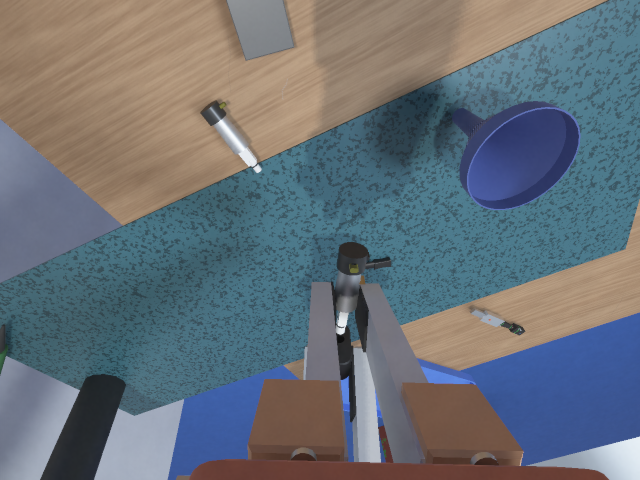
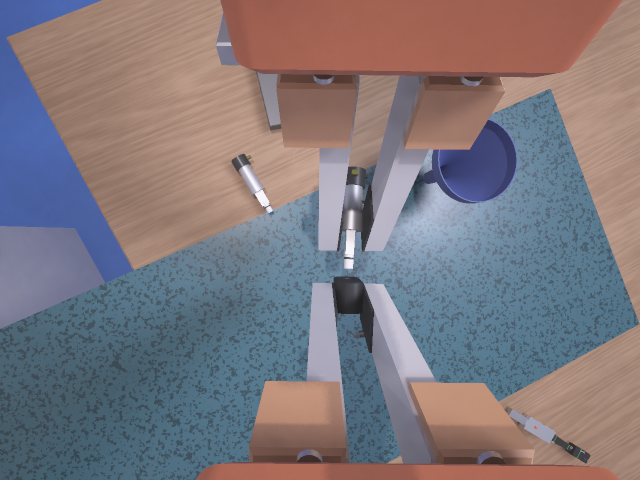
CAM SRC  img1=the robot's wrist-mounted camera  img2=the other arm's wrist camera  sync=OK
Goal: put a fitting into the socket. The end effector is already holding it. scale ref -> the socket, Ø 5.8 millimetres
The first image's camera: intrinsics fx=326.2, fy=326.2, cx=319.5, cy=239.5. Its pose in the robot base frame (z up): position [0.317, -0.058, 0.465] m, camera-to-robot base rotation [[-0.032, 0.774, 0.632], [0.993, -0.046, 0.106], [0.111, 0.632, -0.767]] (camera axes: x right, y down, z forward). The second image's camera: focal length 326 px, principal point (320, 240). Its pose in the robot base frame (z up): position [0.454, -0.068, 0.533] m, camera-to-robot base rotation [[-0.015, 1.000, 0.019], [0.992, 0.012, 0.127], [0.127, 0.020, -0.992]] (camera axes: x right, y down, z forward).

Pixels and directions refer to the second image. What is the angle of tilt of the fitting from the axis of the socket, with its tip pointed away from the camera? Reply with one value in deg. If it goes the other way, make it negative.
-5

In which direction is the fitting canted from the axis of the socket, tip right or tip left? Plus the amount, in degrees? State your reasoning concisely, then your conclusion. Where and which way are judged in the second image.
Tip at (348, 268)
50 mm back along its center line: (353, 179)
If it were straight, that would be at (349, 177)
The difference has a component of 3.9 px right
At about 1.8 px/mm, that's 3.9 / 1.8 = 2.2 mm
Its tail end leans asin(2.2 / 50) = 3° that way, so its tip points left
Final answer: 3° left
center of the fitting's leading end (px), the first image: (339, 330)
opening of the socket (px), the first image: (339, 338)
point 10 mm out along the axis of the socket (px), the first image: (340, 327)
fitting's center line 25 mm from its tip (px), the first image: (345, 298)
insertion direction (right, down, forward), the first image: [-0.03, 0.79, 0.61]
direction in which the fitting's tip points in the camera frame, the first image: [-0.08, 0.84, 0.54]
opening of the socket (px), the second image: (348, 278)
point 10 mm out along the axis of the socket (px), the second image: (348, 260)
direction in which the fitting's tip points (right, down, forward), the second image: [-0.06, 0.99, -0.09]
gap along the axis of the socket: 5.2 mm
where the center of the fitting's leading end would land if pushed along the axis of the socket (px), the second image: (348, 278)
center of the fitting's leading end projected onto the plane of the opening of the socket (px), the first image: (339, 336)
